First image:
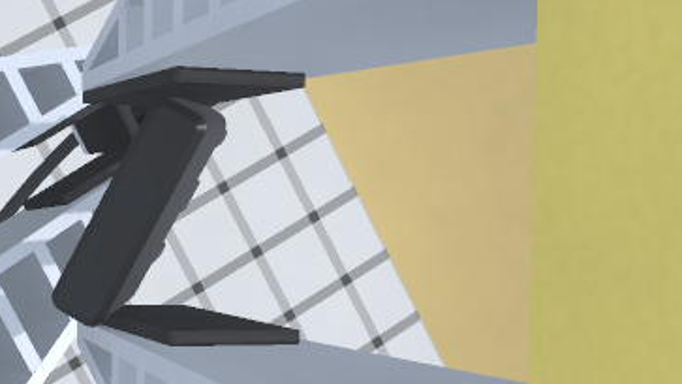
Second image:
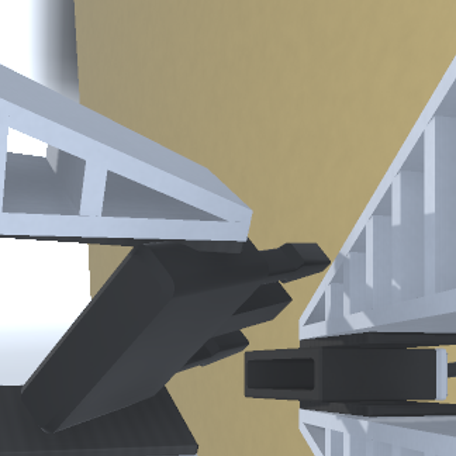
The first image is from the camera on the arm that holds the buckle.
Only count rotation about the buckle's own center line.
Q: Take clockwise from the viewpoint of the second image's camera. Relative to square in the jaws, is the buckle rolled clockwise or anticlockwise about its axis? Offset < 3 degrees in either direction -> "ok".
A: clockwise
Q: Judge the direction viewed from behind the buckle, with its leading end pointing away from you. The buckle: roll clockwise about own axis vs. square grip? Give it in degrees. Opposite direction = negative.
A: +28
